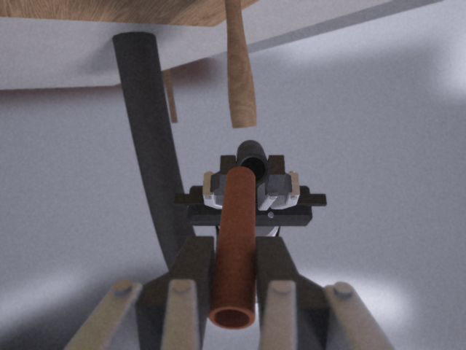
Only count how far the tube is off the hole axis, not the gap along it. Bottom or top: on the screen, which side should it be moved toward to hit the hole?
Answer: bottom
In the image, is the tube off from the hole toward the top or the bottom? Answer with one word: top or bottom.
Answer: top
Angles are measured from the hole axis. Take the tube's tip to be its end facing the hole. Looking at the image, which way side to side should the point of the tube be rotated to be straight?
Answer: Left
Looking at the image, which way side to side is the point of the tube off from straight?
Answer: Right
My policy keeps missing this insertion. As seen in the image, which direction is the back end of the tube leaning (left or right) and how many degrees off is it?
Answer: Left, 2 degrees
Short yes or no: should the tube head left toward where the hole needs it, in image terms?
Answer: No
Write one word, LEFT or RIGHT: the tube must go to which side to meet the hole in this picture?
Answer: RIGHT
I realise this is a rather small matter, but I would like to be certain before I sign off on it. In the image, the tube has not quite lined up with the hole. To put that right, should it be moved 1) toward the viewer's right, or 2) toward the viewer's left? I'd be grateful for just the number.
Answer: 1
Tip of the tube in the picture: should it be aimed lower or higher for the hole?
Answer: lower
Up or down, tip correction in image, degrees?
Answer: Down 21°
